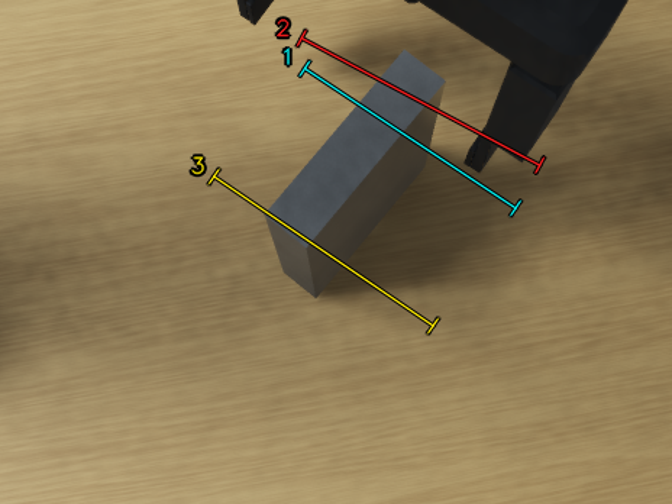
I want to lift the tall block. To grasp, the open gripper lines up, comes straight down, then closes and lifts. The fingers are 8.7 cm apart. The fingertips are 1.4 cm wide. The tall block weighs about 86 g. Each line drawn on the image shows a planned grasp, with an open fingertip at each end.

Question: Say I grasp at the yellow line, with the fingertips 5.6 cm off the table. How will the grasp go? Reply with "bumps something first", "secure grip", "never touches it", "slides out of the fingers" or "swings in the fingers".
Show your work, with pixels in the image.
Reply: Open fingertips: [213, 176] and [433, 325]
Way in: clear.
The fingers overlap it by 3.5 cm from their tips.
Width at the pads: 1.6 cm
Once gripped, the pads press on it head-on.
Weight: about 86 g
Center of mass: [355, 187], 2.7 cm horizontally from the middle of where it's gripped
The pads can hold that.
Answer: secure grip
